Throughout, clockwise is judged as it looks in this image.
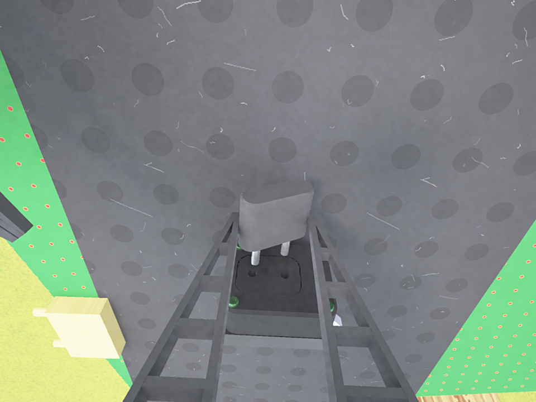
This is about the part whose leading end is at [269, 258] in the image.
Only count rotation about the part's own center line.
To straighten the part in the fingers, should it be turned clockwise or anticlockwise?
clockwise
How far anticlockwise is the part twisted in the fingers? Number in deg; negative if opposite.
28
